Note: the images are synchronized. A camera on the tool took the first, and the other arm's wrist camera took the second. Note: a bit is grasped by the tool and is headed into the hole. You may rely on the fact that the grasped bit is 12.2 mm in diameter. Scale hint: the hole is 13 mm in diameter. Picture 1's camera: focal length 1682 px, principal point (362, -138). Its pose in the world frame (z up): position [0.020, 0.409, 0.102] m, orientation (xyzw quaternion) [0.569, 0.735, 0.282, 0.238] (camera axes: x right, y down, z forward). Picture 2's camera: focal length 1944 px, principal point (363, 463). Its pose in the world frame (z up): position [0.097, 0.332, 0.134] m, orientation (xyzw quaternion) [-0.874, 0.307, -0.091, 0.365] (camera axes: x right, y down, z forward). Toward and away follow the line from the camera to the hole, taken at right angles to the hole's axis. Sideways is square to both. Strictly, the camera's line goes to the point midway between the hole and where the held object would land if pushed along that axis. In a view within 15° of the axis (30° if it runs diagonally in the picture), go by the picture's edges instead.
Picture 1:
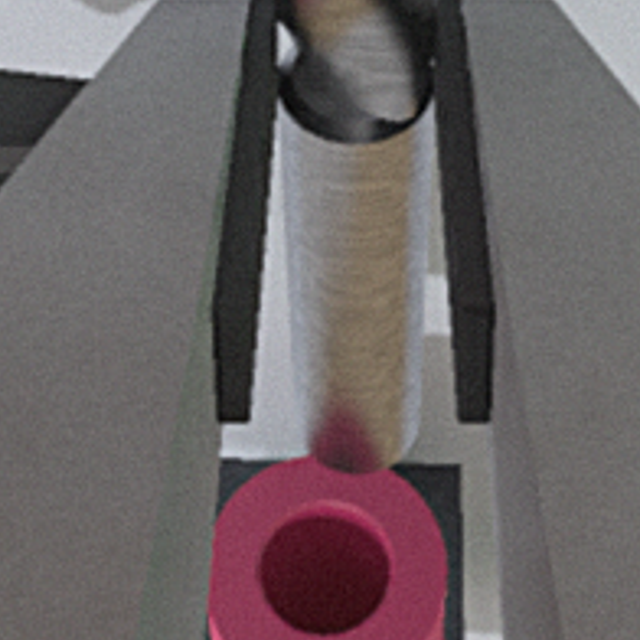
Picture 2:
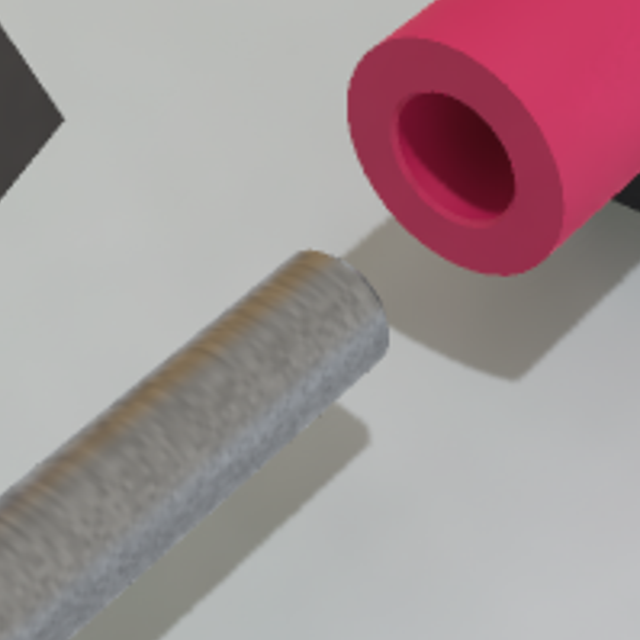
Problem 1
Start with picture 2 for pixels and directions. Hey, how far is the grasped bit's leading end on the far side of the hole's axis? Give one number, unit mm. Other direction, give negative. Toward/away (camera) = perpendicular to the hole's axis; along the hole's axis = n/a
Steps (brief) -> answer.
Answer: Picture 2: leading end at (344, 301), hole at (451, 160)
Picture 1: leading end at (357, 421), hole at (325, 567)
Let g be the gap along the axis, d the offset away from picture 2's camera, and s the offset downward in picture 2
s ≈ 3.3 mm
In picture 2 it looks 15.3 mm out along the axis: 0.78 g + 0.62 d - 0.01 s = 15.3
In picture 1 it looks 3.6 mm across the axis (right is positive): 0.69 d - 0.73 s = 3.6
Solving: g = 12.7 mm, d = 8.7 mm
=> 8.7
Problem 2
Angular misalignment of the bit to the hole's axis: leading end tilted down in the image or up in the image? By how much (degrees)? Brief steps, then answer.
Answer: Leading end at (344, 301)
30 mm back along its center line: (111, 501)
If it were straight, that would be at (111, 501)
The difference has a component of 0.0 px down in the image
At about 12.32 px/mm, that's 0.0 / 12.32 = 0.0 mm
Its back end leans asin(0.0 / 30) = 0° that way
=> 0°
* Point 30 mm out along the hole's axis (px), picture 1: (320, 415)
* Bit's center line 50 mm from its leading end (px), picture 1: (355, 99)
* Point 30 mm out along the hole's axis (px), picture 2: (227, 348)
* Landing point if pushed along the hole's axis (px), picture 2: (429, 227)
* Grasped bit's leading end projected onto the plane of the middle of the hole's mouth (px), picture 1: (357, 482)
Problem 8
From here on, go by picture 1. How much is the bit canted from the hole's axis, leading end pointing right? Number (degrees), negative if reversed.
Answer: 0
